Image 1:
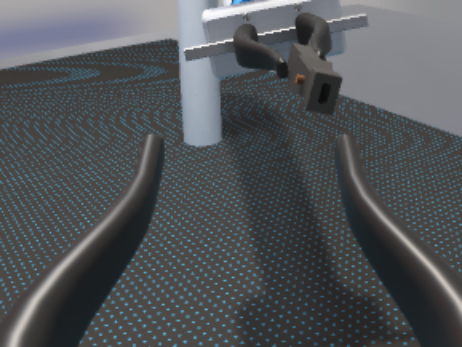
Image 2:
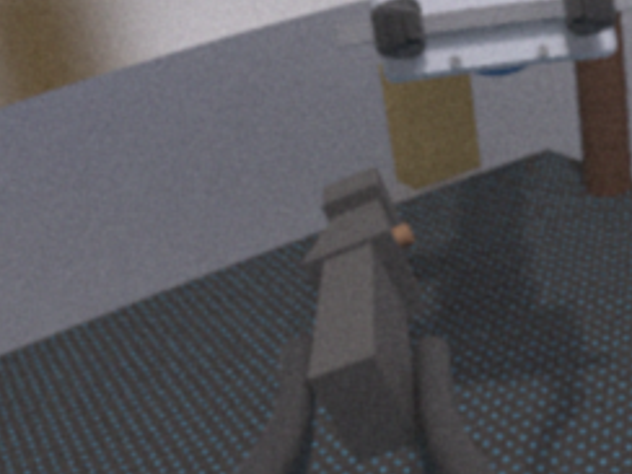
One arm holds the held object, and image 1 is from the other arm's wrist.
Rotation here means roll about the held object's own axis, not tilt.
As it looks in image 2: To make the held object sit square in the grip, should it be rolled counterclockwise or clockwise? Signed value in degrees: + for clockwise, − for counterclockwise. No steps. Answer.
24
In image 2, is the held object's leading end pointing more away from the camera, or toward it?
Away
